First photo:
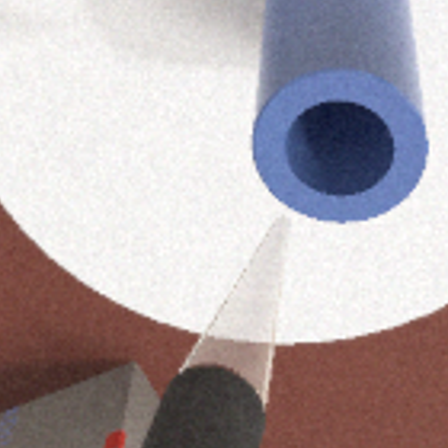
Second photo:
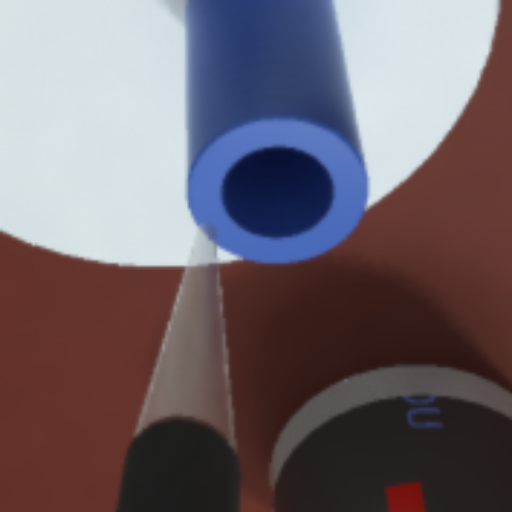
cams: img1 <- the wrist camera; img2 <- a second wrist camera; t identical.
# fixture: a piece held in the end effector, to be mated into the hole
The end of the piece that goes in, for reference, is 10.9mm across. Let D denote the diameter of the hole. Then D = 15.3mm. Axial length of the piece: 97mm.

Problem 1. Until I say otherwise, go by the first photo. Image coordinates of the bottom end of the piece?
(283, 221)

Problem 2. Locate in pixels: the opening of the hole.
(339, 148)

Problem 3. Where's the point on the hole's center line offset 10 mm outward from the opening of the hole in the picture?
(339, 188)

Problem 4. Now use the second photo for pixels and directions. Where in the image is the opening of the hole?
(277, 192)

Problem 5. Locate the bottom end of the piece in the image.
(206, 230)

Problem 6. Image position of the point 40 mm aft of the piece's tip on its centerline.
(181, 477)

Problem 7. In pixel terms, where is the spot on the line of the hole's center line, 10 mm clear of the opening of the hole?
(282, 248)

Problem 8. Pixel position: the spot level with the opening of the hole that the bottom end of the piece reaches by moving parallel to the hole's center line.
(205, 183)

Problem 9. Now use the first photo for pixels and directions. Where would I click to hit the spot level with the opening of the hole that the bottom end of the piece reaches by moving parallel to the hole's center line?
(285, 186)

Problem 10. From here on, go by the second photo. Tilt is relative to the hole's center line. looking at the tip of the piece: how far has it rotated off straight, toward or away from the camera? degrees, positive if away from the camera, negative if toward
+9°

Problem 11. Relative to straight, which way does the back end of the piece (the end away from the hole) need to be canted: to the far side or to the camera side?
Far side

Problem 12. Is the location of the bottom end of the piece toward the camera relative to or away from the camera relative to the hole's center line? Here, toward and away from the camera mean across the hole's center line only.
toward

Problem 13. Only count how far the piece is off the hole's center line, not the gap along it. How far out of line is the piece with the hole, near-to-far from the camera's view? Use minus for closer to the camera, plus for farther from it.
-2.2 mm

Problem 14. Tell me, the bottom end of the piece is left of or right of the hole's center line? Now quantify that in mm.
left, 9.6 mm

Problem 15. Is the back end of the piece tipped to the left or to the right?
left

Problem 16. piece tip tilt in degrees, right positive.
4
